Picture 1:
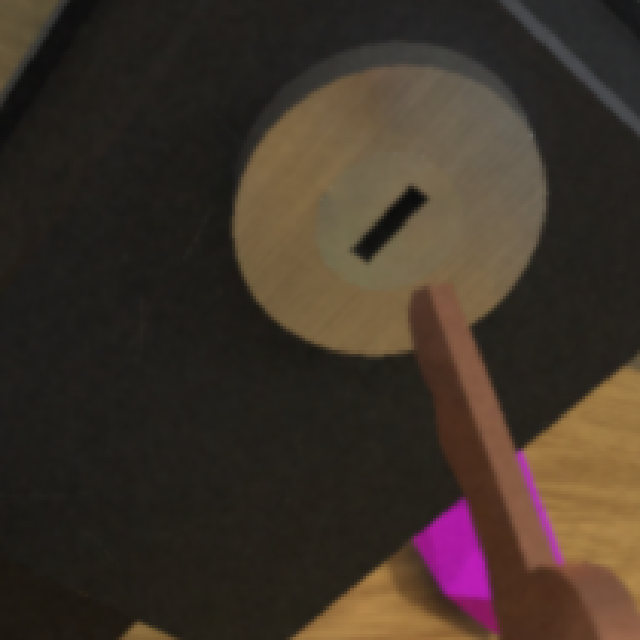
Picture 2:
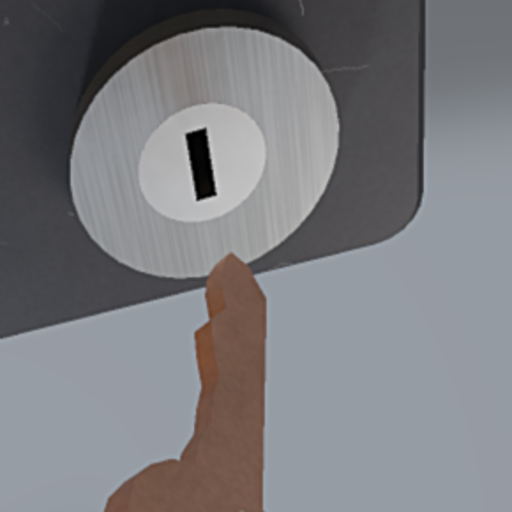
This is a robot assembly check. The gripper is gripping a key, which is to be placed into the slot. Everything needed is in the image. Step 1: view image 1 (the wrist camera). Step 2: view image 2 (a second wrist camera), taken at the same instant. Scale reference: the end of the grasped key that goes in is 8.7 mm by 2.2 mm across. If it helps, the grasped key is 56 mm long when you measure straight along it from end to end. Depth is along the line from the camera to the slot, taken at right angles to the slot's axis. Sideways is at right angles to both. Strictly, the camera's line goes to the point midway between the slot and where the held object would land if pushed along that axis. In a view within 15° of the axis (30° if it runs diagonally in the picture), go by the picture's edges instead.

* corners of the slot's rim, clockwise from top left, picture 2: (184, 133), (206, 126), (217, 195), (196, 201)

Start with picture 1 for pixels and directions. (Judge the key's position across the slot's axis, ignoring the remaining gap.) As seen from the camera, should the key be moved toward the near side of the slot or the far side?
far

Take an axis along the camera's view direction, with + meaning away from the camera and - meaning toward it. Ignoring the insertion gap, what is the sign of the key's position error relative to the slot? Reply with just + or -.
-
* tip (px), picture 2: (231, 265)
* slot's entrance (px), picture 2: (201, 165)
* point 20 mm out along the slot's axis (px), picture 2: (222, 262)
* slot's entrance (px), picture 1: (388, 224)
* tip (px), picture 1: (422, 302)
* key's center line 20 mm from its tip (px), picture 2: (224, 389)
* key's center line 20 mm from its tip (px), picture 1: (480, 469)

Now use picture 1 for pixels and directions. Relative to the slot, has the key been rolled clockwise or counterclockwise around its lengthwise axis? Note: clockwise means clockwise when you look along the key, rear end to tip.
counterclockwise

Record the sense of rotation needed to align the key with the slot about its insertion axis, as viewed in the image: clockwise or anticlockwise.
clockwise
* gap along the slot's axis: 17.1 mm

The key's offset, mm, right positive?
1.6 mm

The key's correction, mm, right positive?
-1.6 mm

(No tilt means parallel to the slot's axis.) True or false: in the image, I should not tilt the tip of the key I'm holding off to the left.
True

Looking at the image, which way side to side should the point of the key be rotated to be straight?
Right
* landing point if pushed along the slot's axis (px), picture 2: (212, 182)
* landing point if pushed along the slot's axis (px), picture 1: (400, 199)

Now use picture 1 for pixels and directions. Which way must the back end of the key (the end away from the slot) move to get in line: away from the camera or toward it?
Toward it

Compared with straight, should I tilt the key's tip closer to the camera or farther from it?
Farther from the camera.
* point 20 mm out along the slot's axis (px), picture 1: (413, 347)
